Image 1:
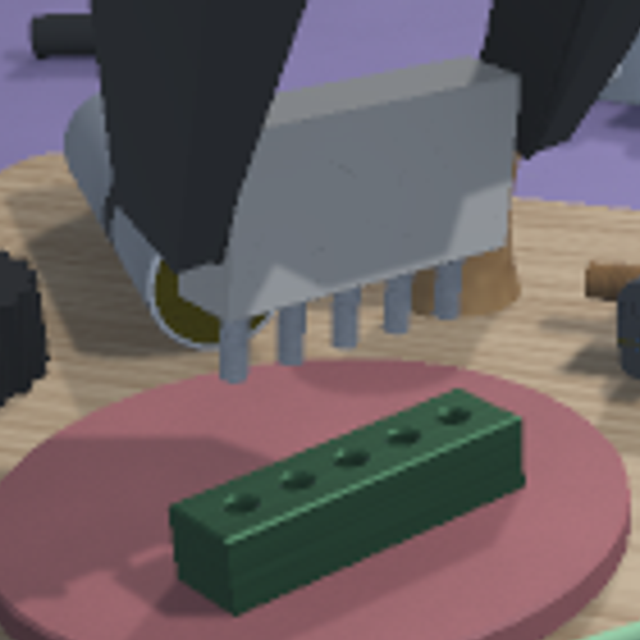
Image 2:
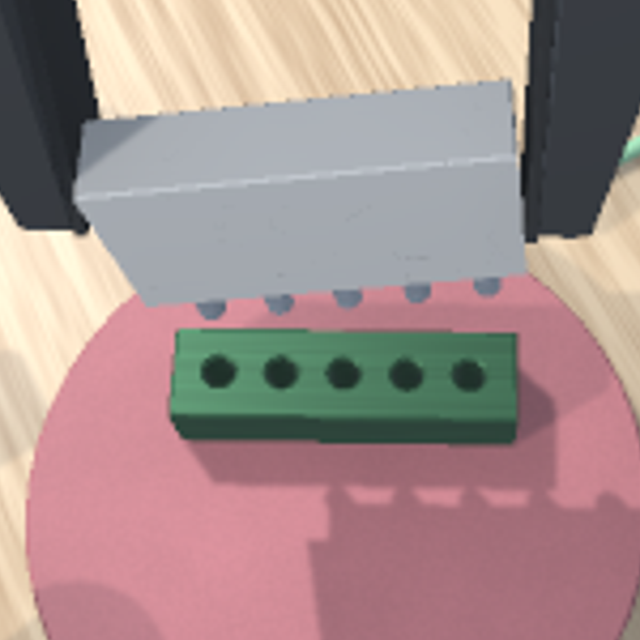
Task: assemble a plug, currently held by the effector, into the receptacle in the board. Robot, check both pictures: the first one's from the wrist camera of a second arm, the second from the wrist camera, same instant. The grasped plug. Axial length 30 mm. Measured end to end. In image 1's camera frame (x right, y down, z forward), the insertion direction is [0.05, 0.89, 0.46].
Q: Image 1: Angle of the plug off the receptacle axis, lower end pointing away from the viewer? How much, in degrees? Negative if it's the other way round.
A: -0.1
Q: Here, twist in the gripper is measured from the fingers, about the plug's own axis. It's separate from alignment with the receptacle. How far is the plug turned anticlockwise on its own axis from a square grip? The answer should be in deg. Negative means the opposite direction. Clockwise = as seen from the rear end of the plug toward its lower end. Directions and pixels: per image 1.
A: 3.0
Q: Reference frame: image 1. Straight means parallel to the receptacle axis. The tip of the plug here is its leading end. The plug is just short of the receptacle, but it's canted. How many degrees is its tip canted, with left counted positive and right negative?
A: +7.3°
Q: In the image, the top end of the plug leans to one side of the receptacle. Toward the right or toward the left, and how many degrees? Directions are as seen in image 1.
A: Toward the right, 7.3°
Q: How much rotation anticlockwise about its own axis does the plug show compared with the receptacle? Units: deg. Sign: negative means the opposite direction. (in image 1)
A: 3.3
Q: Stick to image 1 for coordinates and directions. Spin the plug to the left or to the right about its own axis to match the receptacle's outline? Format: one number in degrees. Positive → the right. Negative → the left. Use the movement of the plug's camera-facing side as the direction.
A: -3.3
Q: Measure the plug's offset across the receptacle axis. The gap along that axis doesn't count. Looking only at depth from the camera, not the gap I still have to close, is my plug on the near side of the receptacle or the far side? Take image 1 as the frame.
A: It's on the near side.
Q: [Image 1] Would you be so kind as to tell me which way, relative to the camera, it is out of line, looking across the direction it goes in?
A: Toward the camera
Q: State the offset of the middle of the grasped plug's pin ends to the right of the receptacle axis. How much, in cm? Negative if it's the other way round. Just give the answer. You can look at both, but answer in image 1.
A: 0.04
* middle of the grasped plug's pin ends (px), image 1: (343, 344)
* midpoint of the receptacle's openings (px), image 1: (350, 458)
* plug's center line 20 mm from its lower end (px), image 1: (353, 180)
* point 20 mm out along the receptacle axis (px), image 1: (337, 305)
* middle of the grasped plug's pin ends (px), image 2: (348, 297)
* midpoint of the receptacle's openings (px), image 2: (344, 373)
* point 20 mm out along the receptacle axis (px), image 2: (331, 308)
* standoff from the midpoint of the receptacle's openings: 1.65 cm
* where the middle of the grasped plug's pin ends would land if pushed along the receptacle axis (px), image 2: (358, 351)
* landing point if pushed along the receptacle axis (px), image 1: (354, 471)
